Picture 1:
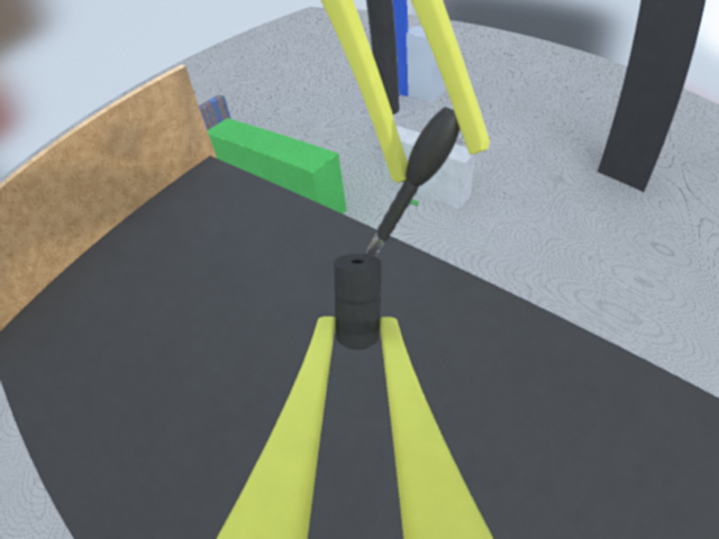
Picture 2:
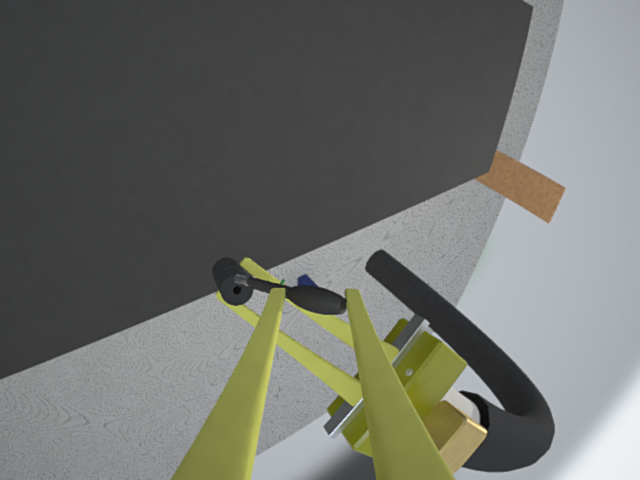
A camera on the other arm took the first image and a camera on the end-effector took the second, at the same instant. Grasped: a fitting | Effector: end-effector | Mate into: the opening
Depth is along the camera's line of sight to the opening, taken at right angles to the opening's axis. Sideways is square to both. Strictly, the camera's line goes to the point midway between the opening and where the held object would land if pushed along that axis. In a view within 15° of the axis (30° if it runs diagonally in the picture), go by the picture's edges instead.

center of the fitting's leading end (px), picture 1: [371, 253]
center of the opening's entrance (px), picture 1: [357, 261]
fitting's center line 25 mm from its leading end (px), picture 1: [402, 199]
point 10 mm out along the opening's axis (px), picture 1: [357, 232]
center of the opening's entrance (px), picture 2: [237, 290]
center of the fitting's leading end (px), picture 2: [236, 278]
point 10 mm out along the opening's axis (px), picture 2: [241, 298]
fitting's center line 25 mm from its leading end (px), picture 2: [277, 289]
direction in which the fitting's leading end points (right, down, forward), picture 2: [-0.83, -0.10, 0.55]
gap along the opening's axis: 1.1 mm
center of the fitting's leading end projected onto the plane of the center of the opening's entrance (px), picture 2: [236, 277]
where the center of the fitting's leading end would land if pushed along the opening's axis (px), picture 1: [371, 256]
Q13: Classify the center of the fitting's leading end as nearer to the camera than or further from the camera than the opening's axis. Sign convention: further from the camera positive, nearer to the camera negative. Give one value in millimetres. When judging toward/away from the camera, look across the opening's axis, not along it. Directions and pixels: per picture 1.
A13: +4.5
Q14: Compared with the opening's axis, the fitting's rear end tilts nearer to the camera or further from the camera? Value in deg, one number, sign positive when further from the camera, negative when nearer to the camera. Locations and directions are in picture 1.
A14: -23
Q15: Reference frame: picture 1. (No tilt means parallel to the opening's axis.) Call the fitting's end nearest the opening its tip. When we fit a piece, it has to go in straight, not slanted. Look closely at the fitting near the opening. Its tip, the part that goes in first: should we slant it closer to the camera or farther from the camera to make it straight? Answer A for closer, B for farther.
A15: A
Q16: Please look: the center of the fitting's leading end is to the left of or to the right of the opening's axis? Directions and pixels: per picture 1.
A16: right
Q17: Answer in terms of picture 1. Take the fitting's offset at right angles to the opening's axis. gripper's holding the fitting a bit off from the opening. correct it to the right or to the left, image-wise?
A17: to the left
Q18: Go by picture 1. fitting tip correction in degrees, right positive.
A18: 22
